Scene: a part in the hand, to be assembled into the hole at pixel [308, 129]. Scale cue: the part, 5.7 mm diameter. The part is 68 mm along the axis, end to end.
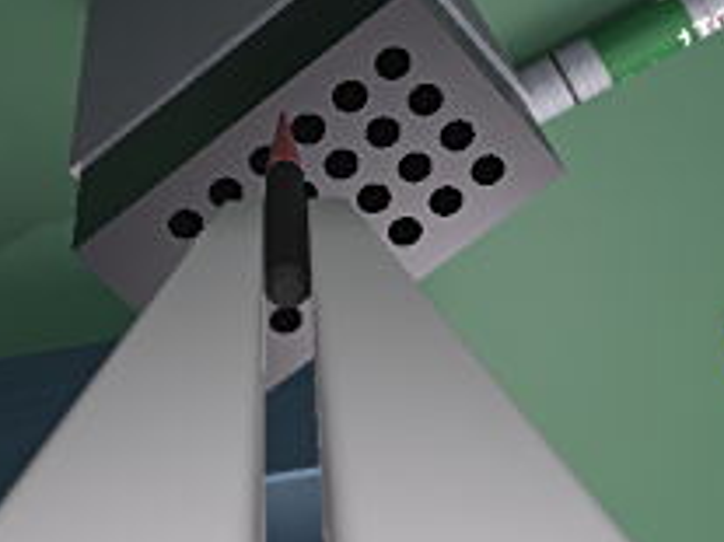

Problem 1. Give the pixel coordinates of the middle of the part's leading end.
[283, 114]

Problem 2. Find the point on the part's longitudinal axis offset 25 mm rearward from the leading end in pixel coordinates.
[284, 165]

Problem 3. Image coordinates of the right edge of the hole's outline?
[325, 125]

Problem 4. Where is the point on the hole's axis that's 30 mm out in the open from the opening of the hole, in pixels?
[329, 217]

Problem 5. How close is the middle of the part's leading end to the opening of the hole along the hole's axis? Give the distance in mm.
3.4 mm

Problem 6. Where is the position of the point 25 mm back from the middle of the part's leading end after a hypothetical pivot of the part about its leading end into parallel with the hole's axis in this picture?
[298, 187]

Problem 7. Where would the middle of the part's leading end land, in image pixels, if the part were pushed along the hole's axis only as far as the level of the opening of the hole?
[281, 106]

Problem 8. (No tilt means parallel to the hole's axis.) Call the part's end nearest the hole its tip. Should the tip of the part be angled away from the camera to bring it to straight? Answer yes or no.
no

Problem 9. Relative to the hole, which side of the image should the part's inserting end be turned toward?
Left

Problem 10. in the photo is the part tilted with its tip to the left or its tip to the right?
right

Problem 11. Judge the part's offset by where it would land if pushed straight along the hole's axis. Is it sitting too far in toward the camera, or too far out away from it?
Too far in toward the camera

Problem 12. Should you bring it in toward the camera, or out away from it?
Out away from it
